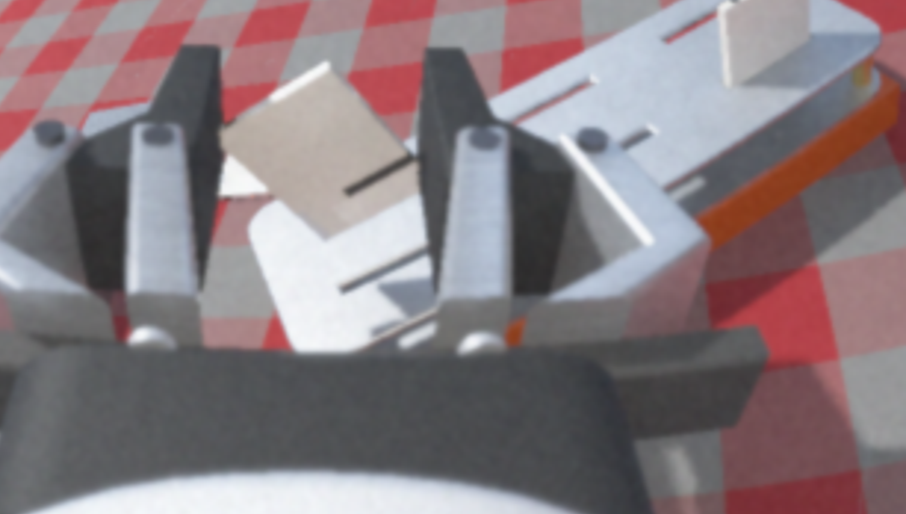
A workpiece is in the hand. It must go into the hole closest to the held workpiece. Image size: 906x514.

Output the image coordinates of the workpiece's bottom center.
[379, 210]
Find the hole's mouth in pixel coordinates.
[399, 260]
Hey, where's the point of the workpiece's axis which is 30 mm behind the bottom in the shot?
[276, 108]
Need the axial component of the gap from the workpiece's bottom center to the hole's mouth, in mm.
14 mm
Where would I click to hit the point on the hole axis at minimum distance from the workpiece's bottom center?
[380, 210]
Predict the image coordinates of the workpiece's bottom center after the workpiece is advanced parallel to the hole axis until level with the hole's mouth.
[398, 261]
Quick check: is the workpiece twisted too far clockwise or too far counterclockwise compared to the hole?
clockwise
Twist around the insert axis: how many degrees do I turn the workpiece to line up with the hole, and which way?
18°, counterclockwise
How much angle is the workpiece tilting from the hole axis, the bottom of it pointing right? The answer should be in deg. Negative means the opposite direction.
+19
